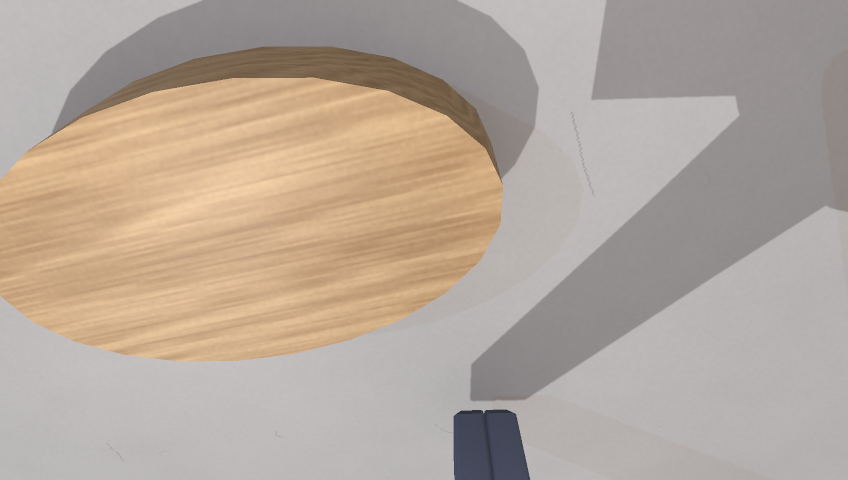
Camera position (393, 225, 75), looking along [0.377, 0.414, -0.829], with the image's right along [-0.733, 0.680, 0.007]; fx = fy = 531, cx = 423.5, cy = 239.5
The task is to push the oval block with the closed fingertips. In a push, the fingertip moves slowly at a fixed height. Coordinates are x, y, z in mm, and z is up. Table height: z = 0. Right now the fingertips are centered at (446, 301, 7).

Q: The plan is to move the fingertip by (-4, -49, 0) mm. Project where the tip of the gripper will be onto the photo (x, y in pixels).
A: (309, 272)

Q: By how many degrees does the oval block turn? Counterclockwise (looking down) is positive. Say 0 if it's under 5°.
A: 0
